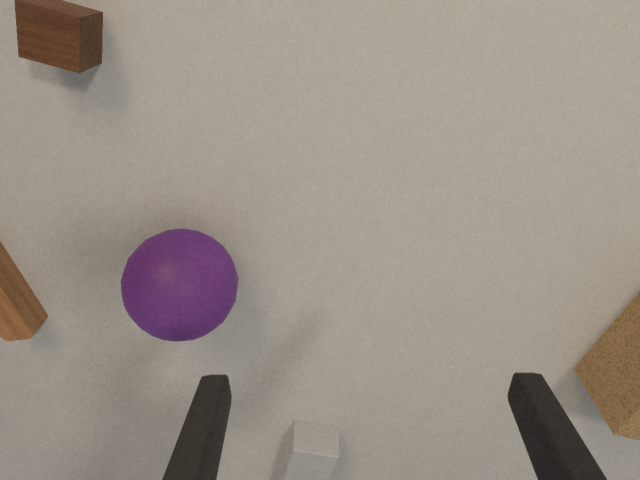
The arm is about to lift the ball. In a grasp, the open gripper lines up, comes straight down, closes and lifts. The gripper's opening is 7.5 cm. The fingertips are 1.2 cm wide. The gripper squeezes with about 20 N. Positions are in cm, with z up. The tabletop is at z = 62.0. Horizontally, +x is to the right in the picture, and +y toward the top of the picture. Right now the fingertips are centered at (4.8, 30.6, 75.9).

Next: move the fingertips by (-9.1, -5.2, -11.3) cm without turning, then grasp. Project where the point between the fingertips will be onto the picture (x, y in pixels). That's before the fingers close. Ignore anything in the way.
(179, 284)

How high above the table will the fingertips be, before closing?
2.7 cm

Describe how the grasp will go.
It's held firmly, and lifts cleanly.
